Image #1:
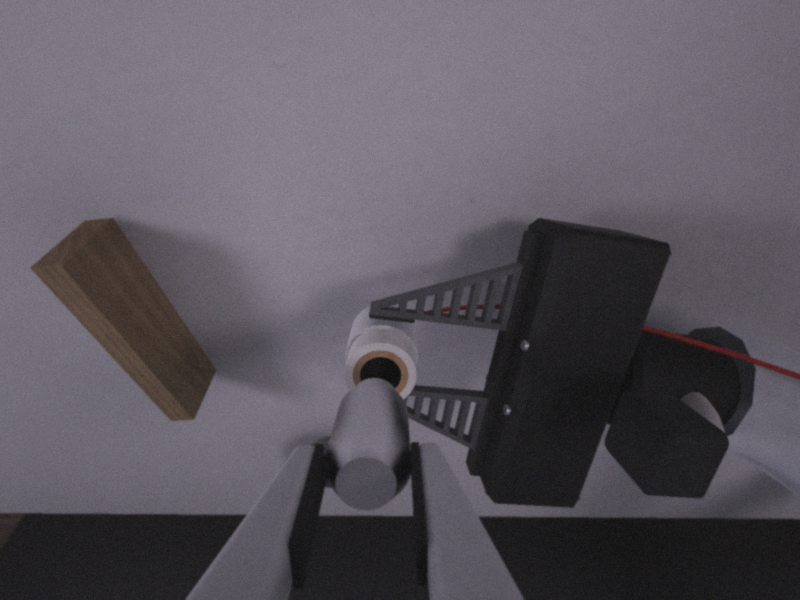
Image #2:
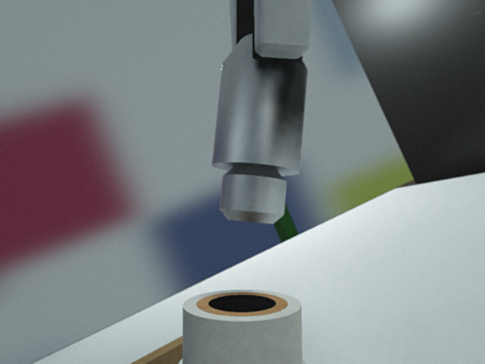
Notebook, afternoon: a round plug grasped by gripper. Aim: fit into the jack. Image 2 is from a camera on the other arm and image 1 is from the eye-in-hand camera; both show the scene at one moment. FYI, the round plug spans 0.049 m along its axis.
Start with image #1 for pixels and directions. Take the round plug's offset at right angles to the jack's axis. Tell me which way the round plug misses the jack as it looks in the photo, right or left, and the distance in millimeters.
Left, 1.7 millimeters
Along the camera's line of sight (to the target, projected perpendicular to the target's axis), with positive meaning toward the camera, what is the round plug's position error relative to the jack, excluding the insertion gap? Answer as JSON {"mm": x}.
{"mm": 2.5}
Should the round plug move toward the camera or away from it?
away
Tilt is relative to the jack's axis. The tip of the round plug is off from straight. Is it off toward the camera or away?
away
